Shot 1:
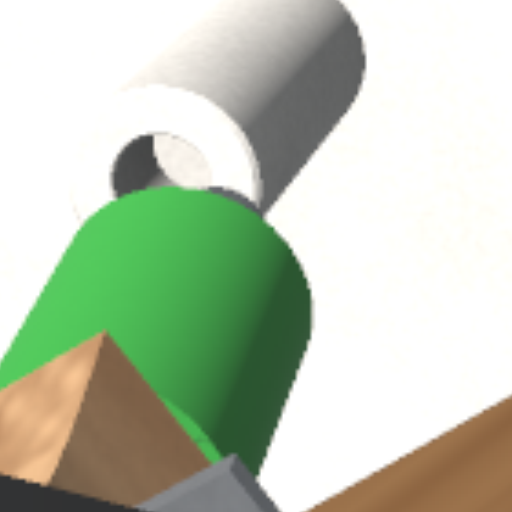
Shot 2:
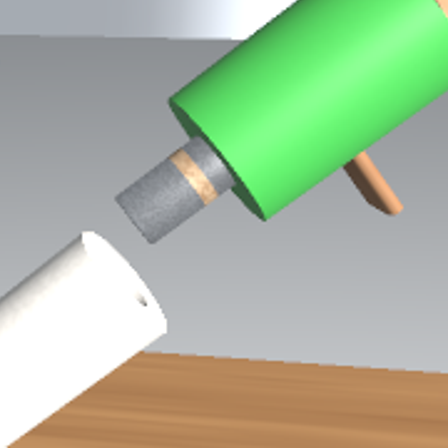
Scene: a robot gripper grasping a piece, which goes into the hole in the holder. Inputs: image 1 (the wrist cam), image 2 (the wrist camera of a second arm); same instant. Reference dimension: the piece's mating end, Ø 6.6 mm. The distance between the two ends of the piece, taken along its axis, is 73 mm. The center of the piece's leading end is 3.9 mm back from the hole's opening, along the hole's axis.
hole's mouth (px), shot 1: (161, 184)
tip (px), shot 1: (221, 228)
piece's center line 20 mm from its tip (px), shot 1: (150, 376)
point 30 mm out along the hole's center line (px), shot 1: (28, 325)
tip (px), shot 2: (132, 221)
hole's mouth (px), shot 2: (126, 279)
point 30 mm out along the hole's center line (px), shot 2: (376, 91)
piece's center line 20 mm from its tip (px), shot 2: (291, 103)
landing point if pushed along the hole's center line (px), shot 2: (104, 243)
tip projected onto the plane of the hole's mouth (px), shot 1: (234, 212)
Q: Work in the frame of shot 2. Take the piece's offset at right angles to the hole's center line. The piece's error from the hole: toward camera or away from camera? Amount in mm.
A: Away from camera, 2.9 mm.
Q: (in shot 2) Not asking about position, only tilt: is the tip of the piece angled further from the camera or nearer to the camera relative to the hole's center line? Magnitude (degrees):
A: 9.7° nearer
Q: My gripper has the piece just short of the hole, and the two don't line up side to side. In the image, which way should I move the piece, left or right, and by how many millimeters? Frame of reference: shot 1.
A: Left, 5.1 mm
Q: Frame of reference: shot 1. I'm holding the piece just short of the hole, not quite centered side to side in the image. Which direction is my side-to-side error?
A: Rightward.
